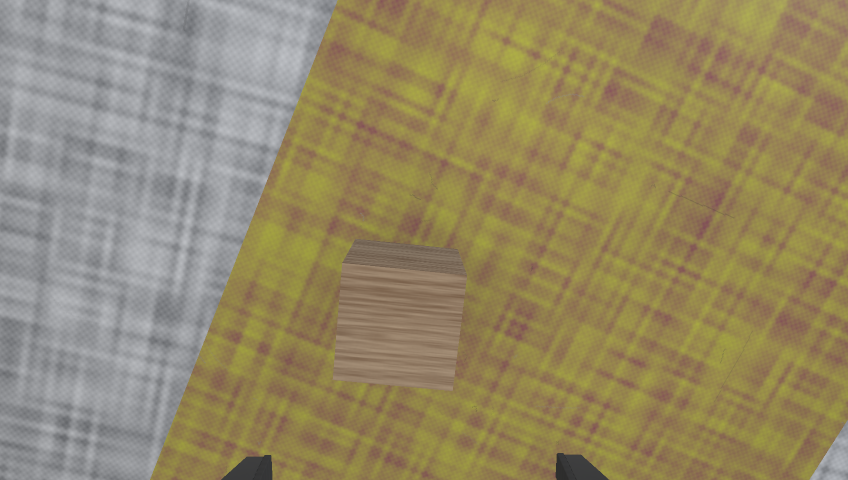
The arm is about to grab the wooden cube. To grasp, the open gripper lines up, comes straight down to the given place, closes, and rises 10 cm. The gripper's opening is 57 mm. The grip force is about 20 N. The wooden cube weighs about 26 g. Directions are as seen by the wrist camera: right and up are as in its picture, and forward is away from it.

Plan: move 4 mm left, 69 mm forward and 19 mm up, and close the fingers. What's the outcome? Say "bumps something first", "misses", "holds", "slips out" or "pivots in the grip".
holds

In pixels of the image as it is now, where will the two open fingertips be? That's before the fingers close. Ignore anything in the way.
(316, 320) and (491, 320)

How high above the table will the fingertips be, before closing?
14 mm

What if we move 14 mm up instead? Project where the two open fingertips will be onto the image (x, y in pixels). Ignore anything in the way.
(272, 397) and (555, 396)
